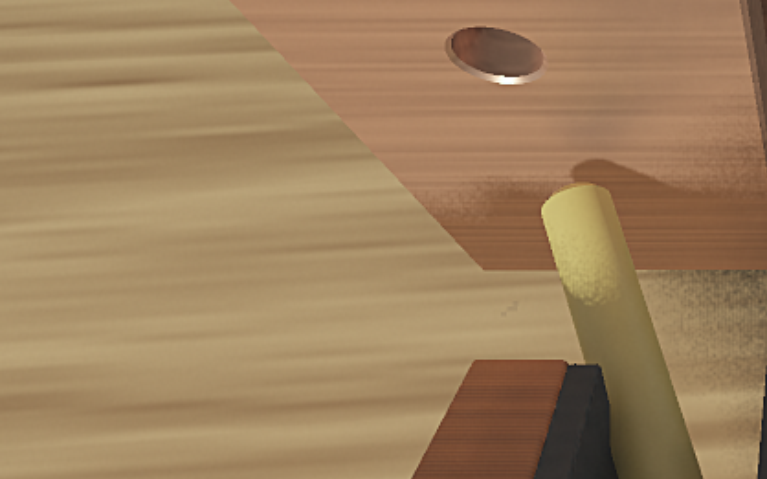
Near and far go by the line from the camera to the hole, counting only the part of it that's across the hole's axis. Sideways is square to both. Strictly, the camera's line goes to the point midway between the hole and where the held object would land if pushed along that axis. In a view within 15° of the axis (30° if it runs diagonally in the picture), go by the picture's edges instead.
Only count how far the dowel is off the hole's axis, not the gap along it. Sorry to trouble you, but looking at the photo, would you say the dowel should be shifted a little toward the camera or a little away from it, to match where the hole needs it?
toward
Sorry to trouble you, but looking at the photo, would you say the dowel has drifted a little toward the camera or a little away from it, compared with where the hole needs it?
away
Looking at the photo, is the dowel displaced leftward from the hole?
No
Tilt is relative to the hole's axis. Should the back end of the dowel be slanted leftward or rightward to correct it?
It should be slanted leftward.
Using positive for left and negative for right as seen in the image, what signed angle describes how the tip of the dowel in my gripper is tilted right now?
20°
